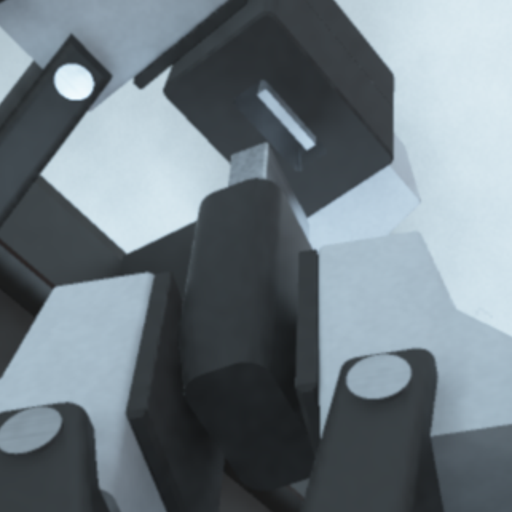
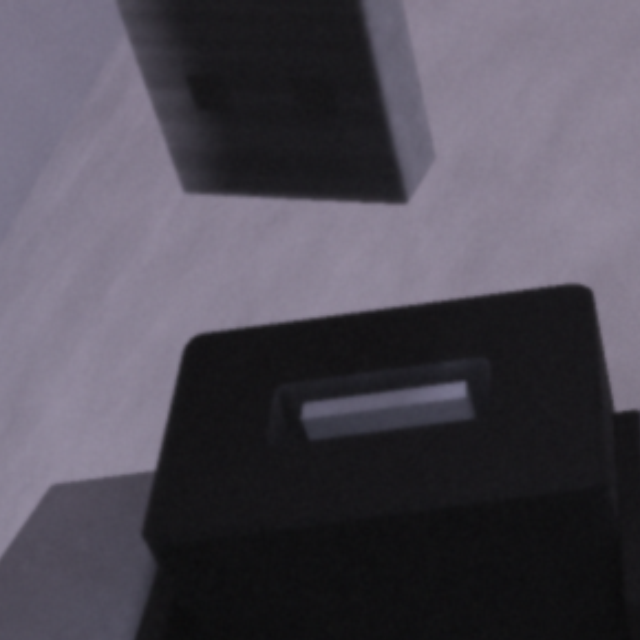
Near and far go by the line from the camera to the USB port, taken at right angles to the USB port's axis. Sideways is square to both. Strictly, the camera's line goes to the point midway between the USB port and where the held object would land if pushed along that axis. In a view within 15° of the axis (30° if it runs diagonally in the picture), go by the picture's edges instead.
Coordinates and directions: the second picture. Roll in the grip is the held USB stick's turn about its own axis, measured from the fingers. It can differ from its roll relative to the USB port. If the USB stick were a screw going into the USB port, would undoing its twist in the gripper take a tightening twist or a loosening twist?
It would take a tightening twist of 12 degrees.
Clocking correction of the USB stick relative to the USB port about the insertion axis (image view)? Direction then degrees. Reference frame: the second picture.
CCW 16 deg
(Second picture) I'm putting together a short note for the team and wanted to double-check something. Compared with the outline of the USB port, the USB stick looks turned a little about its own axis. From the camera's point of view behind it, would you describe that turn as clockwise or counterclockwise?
Clockwise
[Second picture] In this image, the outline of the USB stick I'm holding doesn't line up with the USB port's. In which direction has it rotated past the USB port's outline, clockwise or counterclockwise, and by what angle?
Clockwise, 16°.
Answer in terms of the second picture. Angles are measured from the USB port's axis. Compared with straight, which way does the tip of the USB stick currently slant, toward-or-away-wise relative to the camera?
Toward the camera
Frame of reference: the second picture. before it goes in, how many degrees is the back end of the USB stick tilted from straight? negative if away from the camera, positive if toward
-2°
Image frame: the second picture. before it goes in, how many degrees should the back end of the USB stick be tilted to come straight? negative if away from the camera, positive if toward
+2°
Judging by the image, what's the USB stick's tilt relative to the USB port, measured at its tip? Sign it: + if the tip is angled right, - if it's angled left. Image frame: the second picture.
-2°
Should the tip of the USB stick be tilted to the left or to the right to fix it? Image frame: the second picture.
The tip should be tilted to the right.
